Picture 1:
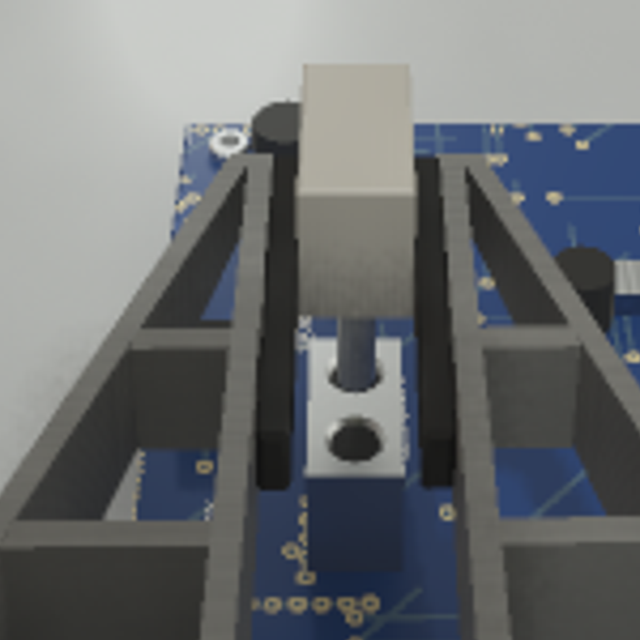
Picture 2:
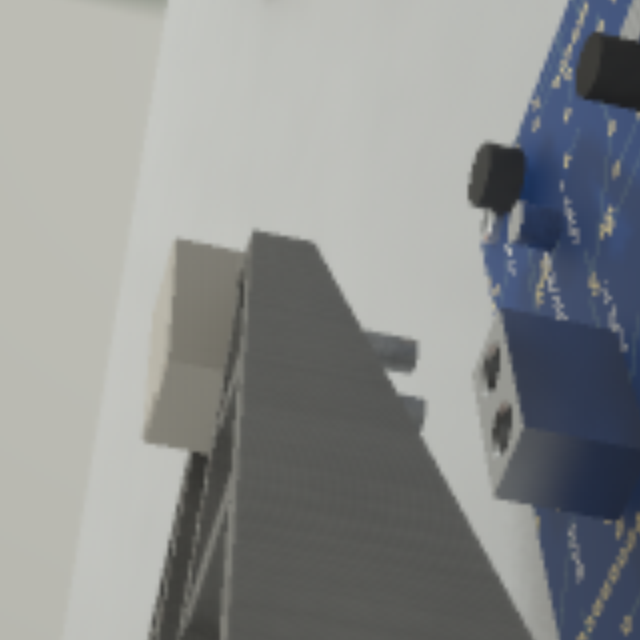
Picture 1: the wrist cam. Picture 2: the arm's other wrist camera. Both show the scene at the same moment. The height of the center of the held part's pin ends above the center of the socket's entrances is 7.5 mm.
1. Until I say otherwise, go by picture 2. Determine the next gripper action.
It's lined up and straight, so slide it straight in.
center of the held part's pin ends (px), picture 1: (356, 344)
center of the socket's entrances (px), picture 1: (355, 404)
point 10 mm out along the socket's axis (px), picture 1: (355, 318)
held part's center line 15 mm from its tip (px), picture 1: (356, 206)
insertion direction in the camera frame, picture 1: [-0.02, 0.88, 0.47]
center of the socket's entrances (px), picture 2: (496, 399)
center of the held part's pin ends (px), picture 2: (416, 386)
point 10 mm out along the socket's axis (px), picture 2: (389, 377)
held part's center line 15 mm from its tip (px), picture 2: (252, 354)
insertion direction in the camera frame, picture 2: [0.97, 0.22, 0.14]
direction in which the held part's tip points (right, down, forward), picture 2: [0.97, 0.22, 0.14]
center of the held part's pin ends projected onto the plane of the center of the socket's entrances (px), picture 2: (497, 402)
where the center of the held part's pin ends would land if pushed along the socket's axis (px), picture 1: (355, 408)
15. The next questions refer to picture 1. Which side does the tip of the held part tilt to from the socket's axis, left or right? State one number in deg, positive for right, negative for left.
0
